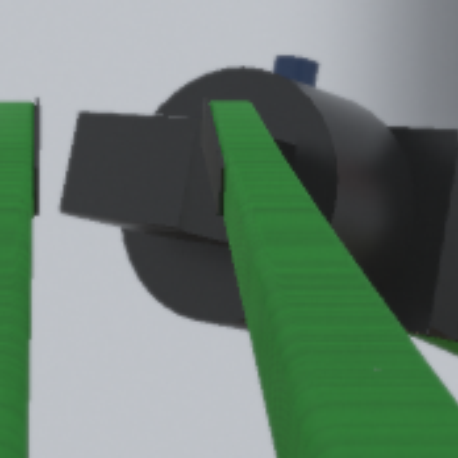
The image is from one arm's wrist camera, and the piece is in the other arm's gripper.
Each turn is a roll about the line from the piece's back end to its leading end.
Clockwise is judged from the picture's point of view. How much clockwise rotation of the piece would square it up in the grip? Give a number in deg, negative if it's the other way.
-12
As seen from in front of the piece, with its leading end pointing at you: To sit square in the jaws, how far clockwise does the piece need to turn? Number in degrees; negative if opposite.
-12
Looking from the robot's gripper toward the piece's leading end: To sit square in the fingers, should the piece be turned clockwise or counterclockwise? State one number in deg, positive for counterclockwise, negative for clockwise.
-12
